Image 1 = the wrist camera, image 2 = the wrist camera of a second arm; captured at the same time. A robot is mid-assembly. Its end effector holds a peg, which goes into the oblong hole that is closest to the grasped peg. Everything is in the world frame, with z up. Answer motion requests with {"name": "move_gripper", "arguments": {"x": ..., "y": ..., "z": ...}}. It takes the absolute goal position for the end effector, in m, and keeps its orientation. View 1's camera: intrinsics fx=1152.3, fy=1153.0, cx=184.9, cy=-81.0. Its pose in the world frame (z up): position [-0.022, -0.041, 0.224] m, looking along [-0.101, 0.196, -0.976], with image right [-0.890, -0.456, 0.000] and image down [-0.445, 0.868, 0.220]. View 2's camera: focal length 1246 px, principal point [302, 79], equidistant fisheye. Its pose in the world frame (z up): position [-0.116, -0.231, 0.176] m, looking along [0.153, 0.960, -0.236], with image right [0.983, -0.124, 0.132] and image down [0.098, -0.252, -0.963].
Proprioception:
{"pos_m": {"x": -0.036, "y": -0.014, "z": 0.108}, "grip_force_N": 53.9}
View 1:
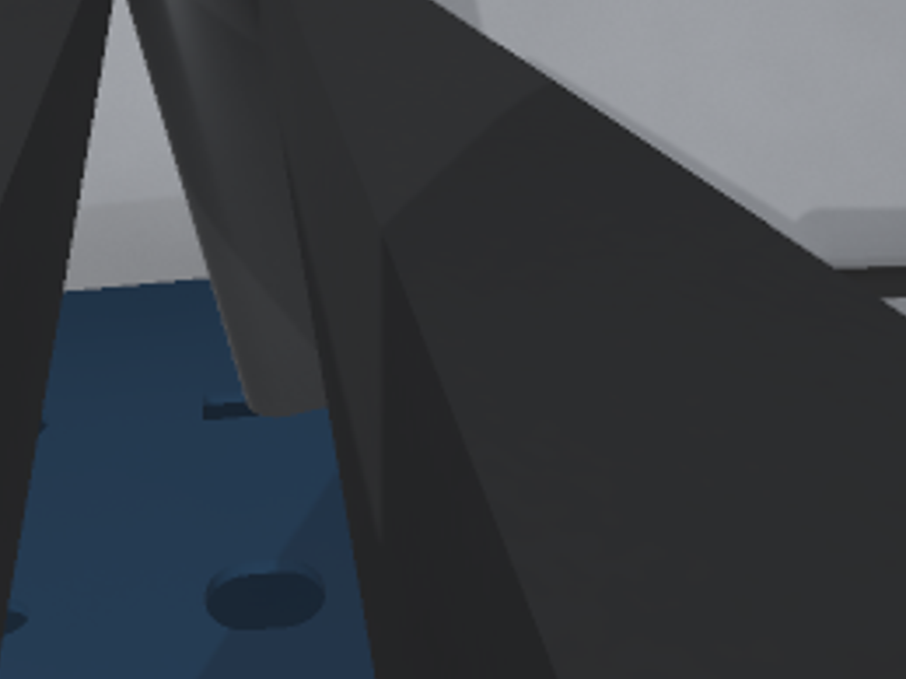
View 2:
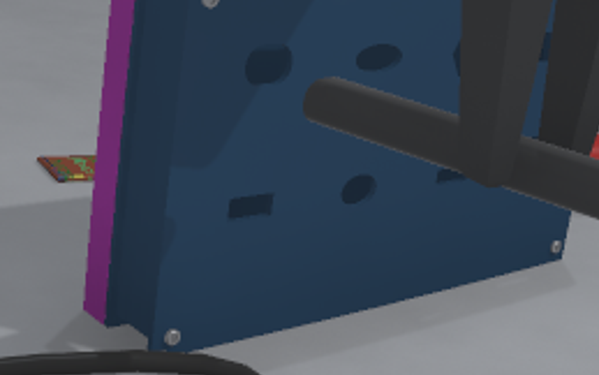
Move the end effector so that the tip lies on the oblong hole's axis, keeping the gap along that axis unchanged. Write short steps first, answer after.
Now at {"x": -0.036, "y": -0.014, "z": 0.108}
Move by {"x": 0.006, "y": 0.004, "z": 0.000}
x: -0.036 + 0.006 = -0.030
y: -0.014 + 0.004 = -0.010
z: 0.108 + 0.000 = 0.108
Answer: {"name": "move_gripper", "arguments": {"x": -0.030, "y": -0.010, "z": 0.108}}
